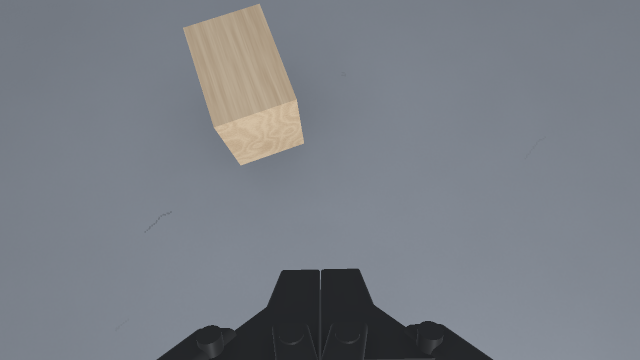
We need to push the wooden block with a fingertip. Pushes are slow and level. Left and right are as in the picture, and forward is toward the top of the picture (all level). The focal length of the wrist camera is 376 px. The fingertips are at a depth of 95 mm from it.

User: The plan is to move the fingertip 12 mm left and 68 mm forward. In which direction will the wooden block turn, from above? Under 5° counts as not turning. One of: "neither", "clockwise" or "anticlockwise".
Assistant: anticlockwise

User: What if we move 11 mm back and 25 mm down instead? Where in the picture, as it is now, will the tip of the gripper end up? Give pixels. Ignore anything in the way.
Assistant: (323, 339)

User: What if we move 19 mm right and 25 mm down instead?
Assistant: (383, 303)
